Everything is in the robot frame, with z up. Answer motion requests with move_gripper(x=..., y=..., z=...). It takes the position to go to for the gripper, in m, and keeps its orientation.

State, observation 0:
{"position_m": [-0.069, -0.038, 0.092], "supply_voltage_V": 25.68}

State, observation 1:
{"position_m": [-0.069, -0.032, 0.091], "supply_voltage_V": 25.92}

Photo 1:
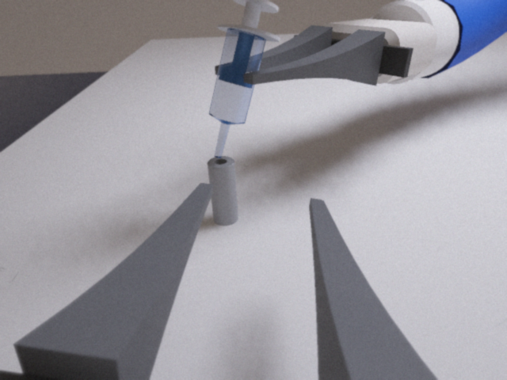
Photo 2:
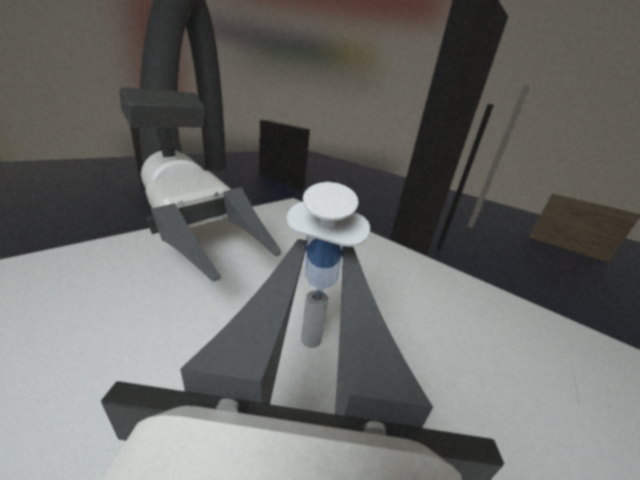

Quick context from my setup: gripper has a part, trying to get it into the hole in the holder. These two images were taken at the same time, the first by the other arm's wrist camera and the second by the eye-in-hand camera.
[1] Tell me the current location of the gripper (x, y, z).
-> [-0.069, -0.032, 0.091]
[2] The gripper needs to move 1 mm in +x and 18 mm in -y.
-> move_gripper(x=-0.068, y=-0.050, z=0.091)
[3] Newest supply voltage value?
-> 25.92 V
